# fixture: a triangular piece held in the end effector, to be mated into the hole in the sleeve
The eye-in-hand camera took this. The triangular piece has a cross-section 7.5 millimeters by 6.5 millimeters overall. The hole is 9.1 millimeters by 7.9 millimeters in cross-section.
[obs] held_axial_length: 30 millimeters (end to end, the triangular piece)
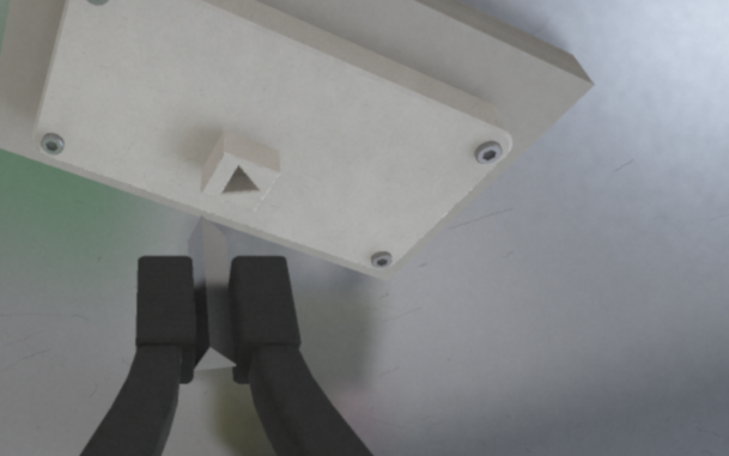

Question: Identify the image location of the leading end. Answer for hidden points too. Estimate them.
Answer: (204, 230)

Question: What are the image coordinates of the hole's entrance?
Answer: (239, 183)

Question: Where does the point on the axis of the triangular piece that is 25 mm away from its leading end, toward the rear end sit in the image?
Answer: (212, 336)

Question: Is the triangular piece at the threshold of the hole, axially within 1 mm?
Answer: no

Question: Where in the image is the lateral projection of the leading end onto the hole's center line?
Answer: (240, 270)

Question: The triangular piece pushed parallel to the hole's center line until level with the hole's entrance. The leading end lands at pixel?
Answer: (208, 144)

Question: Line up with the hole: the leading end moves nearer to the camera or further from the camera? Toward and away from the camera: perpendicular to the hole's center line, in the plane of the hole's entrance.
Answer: further

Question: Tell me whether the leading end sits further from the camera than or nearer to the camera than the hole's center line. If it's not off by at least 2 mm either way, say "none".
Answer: nearer

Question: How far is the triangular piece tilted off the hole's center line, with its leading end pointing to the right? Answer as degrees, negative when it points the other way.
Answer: -5

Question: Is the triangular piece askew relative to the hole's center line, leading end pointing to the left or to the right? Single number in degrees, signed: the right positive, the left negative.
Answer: -5

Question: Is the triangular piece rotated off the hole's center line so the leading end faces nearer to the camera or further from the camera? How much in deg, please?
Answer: nearer, 2 degrees

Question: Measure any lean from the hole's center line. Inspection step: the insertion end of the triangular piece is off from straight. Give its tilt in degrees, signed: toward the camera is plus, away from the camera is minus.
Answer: 2°

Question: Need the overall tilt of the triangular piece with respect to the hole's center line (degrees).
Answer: 5 degrees
